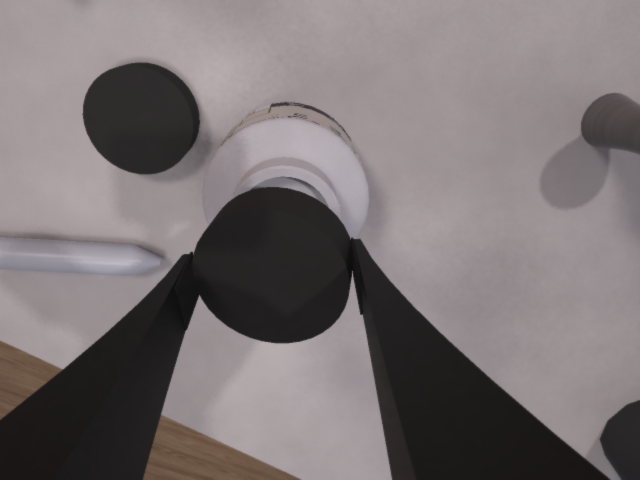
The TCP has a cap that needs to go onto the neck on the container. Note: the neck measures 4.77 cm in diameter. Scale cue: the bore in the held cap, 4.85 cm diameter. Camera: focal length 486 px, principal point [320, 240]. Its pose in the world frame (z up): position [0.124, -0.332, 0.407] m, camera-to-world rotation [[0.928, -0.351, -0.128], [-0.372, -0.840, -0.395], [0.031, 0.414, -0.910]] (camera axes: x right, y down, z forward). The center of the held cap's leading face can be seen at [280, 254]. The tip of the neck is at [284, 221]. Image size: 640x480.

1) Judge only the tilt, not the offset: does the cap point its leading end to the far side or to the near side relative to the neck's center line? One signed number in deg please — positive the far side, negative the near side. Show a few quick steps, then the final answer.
Leading end at [280, 254]
10 mm back along its center line: [274, 269]
If it were straight, that would be at [279, 267]
The difference has a component of 2.6 px to the far side
At about 2.58 px/mm, that's 2.6 / 2.58 = 1.0 mm
Its tail end leans asin(1.0 / 10) = 6° that way, so its leading end points to the near side
So: -6

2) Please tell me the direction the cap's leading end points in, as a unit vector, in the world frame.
[0.19, 0.01, -0.98]

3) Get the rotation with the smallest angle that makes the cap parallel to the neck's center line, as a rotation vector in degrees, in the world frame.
[-1, 11, 0]

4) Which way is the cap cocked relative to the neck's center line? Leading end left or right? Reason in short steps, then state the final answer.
Leading end at [280, 254]
10 mm back along its center line: [274, 269]
If it were straight, that would be at [279, 267]
The difference has a component of 4.8 px left
At about 2.93 px/mm, that's 4.8 / 2.93 = 1.6 mm
Its tail end leans asin(1.6 / 10) = 9° that way, so its leading end points right
So: right

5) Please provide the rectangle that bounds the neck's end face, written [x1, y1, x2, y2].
[229, 168, 338, 269]

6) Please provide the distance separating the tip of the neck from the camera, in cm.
20.5 cm

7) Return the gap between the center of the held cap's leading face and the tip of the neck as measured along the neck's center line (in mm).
31.7

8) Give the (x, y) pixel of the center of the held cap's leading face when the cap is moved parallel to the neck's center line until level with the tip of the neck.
[283, 221]
